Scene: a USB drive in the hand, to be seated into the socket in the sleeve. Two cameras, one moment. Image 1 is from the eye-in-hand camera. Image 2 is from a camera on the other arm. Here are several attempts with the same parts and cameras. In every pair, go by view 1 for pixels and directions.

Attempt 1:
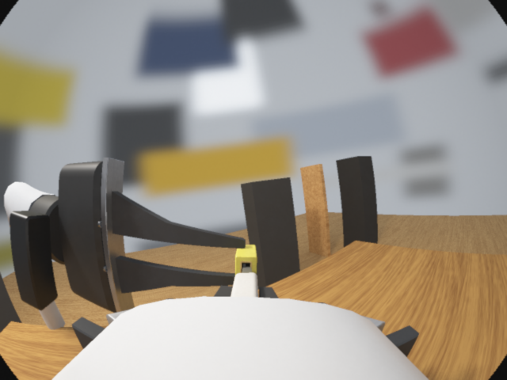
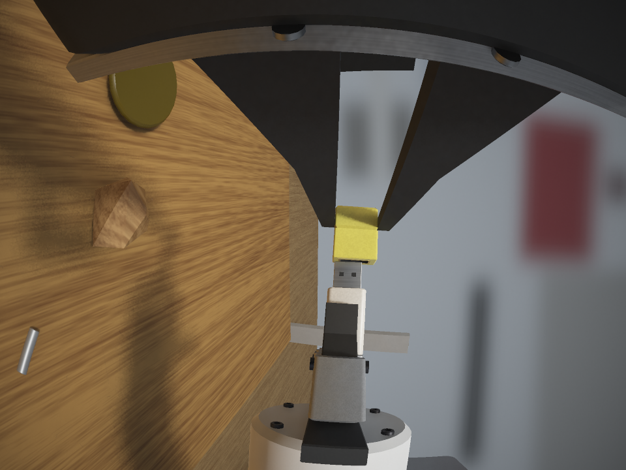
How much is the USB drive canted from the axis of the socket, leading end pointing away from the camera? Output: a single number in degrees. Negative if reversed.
0
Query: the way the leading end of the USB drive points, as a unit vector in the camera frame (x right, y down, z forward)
[0.00, 0.02, 1.00]

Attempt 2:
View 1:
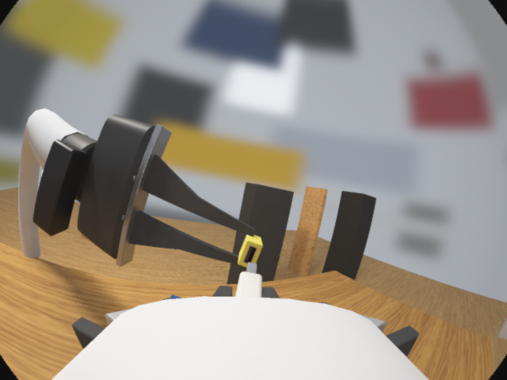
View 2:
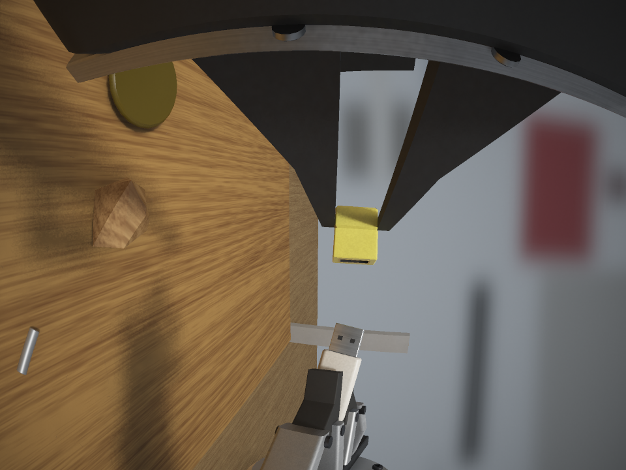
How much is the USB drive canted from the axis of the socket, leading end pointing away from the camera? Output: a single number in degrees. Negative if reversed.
-10
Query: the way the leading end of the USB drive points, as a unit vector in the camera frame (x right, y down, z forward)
[0.05, -0.16, 0.99]

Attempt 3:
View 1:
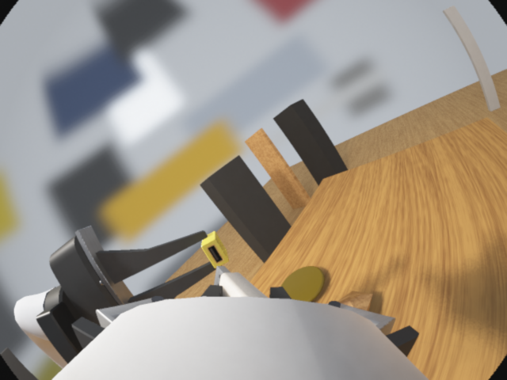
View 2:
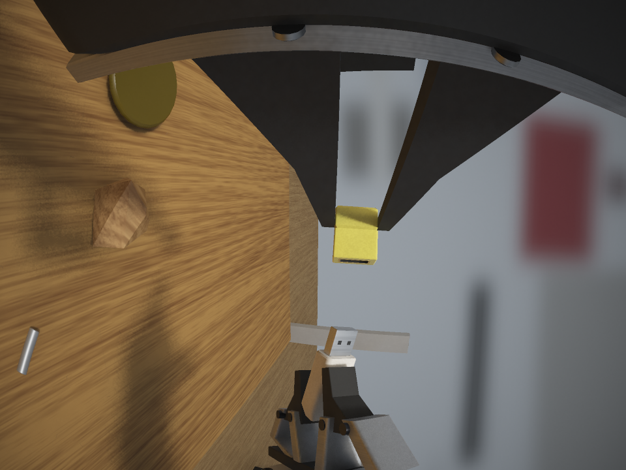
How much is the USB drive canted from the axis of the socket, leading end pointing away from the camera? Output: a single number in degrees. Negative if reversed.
-3
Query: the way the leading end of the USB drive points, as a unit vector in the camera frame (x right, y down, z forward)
[-0.52, -0.06, 0.85]
